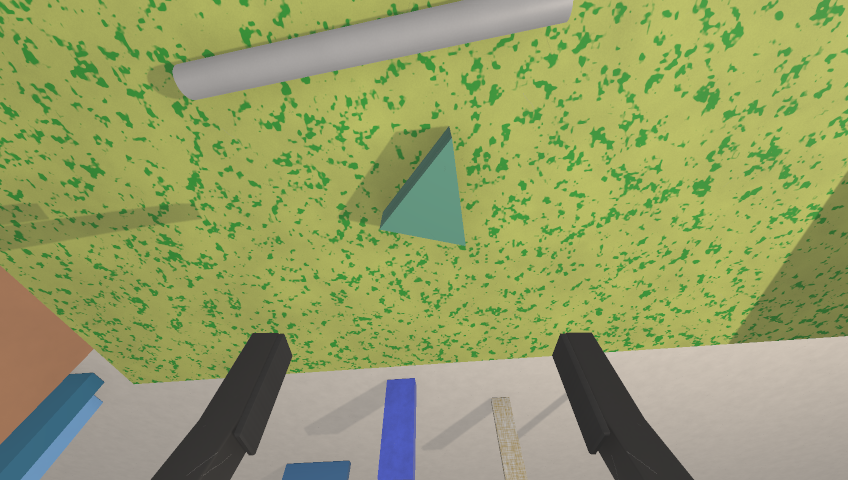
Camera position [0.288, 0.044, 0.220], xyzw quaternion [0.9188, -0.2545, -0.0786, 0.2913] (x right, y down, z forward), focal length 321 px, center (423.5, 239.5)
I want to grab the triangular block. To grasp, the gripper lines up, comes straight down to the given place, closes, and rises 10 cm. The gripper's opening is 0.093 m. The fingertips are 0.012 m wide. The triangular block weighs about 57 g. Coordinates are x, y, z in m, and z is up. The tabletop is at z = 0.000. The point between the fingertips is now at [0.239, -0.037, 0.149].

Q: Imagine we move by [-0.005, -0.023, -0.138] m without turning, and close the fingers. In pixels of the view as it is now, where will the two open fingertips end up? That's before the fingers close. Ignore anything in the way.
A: [369, 207] and [494, 207]

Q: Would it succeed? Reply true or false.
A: true

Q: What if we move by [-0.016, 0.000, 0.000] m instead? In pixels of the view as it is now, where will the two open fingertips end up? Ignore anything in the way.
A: [256, 358] and [512, 358]

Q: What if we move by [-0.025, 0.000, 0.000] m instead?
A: [239, 366] and [489, 366]
